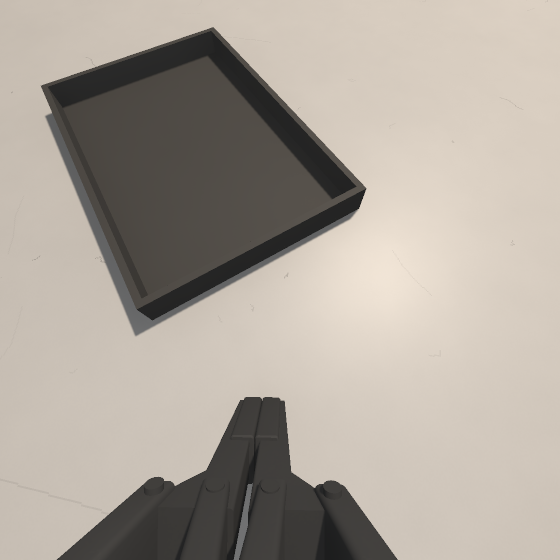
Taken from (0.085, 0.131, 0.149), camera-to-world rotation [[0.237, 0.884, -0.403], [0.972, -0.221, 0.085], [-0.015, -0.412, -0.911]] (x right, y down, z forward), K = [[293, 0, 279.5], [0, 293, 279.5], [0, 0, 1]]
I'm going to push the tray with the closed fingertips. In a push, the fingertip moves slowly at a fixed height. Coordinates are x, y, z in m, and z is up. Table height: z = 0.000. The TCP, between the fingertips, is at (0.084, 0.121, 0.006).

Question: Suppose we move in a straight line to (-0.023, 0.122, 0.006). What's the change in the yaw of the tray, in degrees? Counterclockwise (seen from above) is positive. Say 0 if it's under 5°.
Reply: 0

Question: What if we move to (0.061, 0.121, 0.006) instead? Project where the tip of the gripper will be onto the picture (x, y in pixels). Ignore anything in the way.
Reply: (251, 362)
